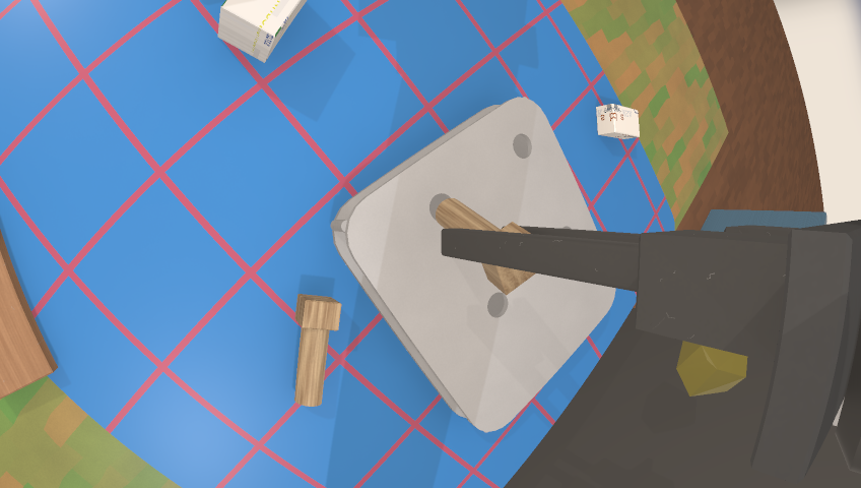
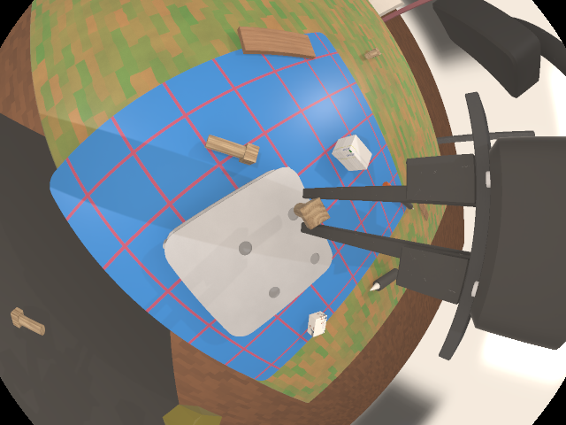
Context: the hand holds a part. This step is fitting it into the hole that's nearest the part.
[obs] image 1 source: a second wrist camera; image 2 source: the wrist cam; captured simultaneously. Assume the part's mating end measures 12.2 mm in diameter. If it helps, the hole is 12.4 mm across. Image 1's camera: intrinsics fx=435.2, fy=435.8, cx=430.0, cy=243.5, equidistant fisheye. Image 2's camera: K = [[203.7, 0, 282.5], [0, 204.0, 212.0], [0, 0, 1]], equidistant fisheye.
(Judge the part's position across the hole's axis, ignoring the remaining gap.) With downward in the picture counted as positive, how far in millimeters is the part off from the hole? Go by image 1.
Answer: +2.0 mm
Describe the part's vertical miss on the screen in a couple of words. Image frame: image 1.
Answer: Too far down
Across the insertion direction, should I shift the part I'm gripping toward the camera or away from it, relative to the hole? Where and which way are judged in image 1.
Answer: I should shift it away from the camera.
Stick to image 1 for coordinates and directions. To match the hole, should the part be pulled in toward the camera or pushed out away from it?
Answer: Pushed out
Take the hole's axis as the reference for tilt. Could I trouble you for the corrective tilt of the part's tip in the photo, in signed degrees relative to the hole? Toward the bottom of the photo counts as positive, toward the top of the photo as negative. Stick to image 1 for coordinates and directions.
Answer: +22°
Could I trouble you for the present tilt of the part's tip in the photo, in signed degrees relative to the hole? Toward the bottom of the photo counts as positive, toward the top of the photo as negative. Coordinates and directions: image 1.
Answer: -22°
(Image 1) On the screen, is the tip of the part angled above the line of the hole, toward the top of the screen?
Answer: Yes
